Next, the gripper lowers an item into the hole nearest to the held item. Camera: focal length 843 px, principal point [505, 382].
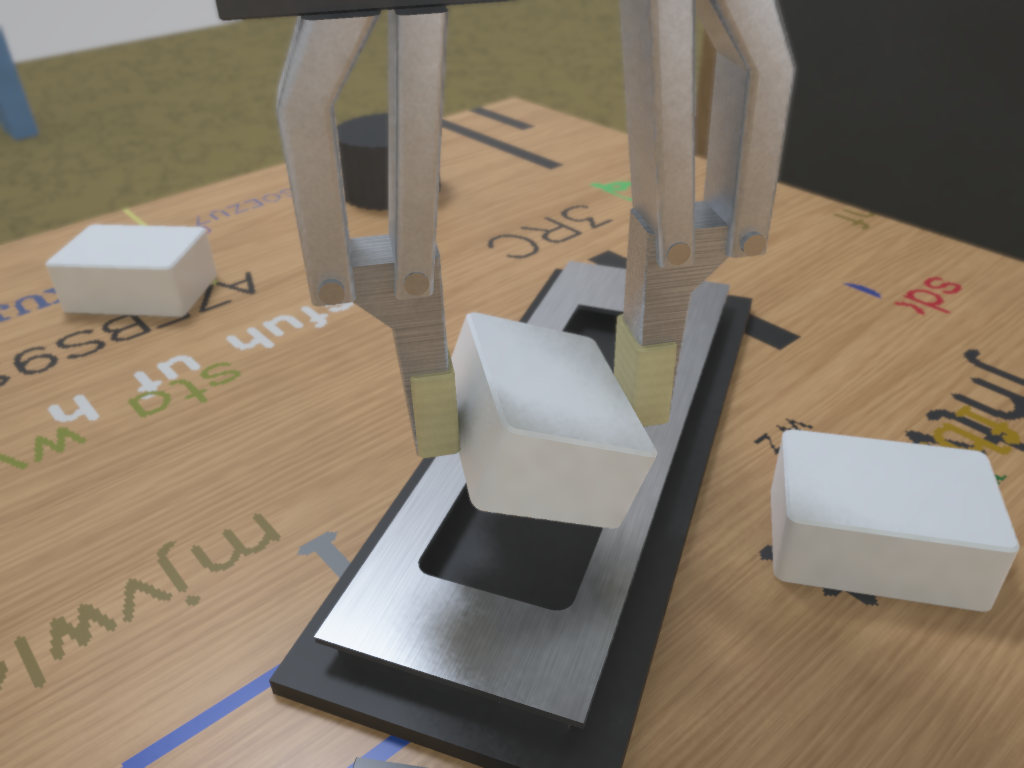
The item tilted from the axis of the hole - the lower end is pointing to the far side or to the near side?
Near side
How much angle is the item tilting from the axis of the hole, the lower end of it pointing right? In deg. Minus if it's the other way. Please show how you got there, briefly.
Lower end at [524, 451]
20 mm back along its center line: [556, 377]
If it were straight, that would be at [523, 378]
The difference has a component of 33.1 px right
At about 4.72 px/mm, that's 33.1 / 4.72 = 7.0 mm
Its top leans asin(7.0 / 20) = 20° that way, so its lower end points left
Answer: -20
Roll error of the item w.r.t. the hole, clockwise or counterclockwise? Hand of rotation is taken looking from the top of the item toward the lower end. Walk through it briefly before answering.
Across its lower end, its midline runs from [457, 440] to [588, 461]
Matched to the hole, that would run from [461, 420] to [588, 483]
So it's rolled about 32° counterclockwise
Answer: Counterclockwise
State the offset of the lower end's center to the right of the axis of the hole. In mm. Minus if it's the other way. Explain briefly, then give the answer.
Lower end at [524, 451], hole at [527, 514]
Gap along the axis ≈ 18.6 mm
Pushed straight in, it lands at [525, 511]
Its miss has a component of 1.7 px left
Scale that way ≈ 4.23 px/mm
Offset = 1.7 / 4.23 = 0.4 mm
Answer: -0.4
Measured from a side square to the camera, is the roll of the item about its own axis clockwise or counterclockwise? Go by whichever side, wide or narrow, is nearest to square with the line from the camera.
Counterclockwise
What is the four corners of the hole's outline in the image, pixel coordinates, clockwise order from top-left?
[494, 435], [628, 465], [568, 615], [411, 570]
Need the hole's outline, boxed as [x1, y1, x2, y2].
[411, 435, 628, 615]
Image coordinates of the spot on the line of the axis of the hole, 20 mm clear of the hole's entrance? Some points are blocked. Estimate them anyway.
[526, 449]
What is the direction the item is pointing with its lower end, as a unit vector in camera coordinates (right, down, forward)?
[-0.33, 0.82, 0.46]
